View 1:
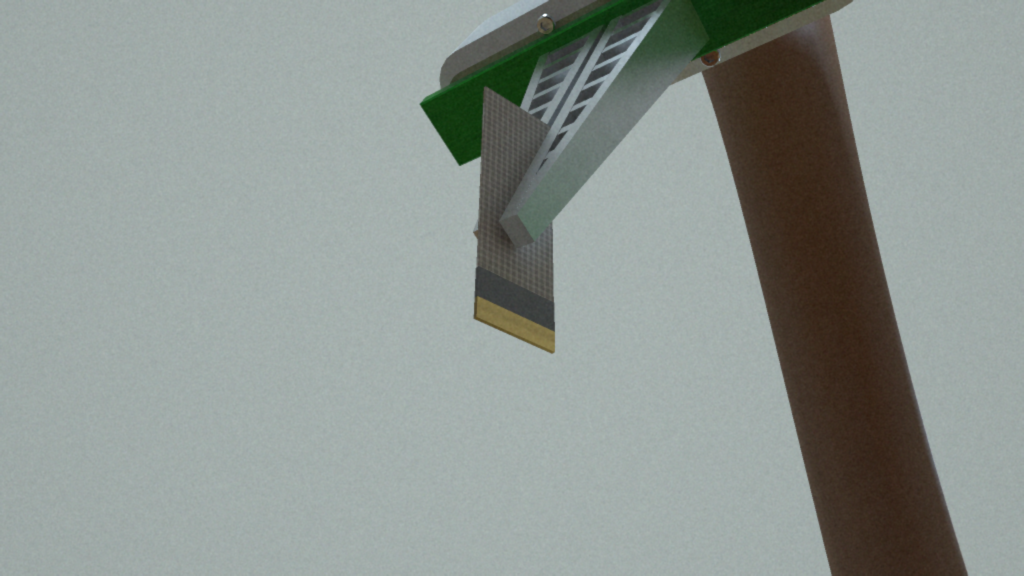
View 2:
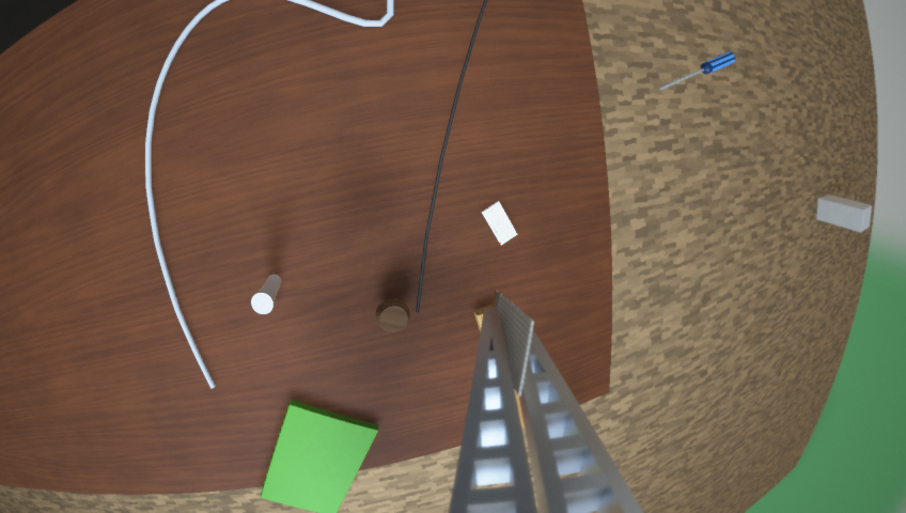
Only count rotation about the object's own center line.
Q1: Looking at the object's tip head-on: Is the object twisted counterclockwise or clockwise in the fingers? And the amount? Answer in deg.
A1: Counterclockwise, 13 degrees
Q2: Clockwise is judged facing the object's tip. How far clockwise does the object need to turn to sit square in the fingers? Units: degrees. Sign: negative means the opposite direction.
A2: +13
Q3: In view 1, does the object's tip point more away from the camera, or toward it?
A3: Toward
